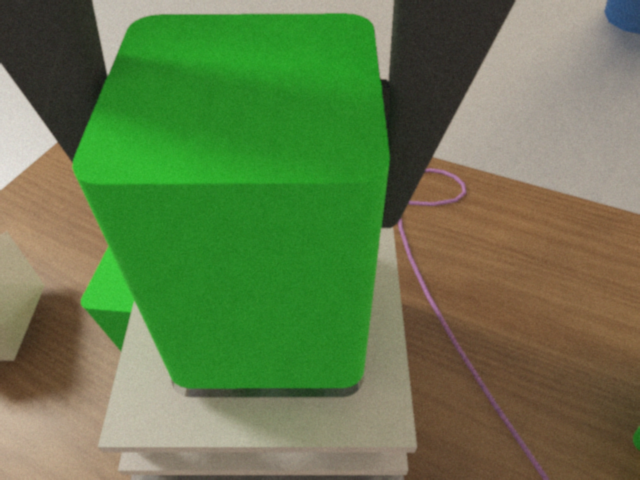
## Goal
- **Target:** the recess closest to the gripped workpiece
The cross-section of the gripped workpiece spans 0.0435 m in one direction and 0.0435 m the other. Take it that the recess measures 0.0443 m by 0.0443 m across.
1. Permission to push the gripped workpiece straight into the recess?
Yes. It's lined up and straight, so slide it straight in.
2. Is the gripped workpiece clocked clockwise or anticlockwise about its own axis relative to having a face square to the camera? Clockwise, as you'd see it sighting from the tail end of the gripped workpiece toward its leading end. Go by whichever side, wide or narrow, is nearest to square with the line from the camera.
Clockwise
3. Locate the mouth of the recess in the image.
(271, 313)
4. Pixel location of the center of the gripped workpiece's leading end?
(271, 303)
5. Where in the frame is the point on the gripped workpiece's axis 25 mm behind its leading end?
(262, 237)
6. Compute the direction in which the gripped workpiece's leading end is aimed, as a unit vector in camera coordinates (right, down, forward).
[0.01, 0.64, 0.77]
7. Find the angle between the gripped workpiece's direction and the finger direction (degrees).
14°
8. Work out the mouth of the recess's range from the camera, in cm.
14.2 cm
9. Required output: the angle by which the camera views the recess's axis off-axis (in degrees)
32°
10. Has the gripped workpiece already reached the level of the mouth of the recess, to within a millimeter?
No
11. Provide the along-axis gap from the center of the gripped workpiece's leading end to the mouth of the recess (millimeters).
5 mm
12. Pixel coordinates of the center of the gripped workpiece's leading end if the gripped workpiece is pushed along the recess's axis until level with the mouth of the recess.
(272, 313)
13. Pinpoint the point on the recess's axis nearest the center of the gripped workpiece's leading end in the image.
(270, 303)
